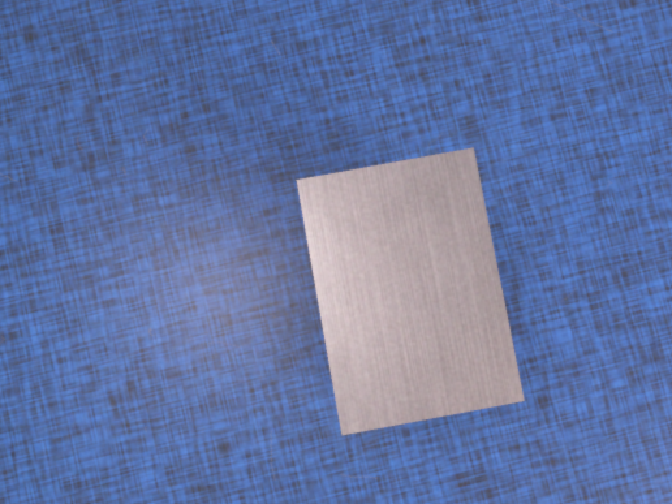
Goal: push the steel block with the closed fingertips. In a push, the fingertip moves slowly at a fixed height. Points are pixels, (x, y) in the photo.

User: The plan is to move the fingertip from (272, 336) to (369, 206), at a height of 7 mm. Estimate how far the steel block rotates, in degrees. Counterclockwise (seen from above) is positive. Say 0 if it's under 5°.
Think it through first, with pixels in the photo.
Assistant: In the photo, it goes mostly up.
The center of mass is at (405, 297). Projected to the push's height, it's at (403, 302).
The push's line passes left of the center of mass.
Pushing up, left of the center of mass, turns it clockwise.
Answer: -33
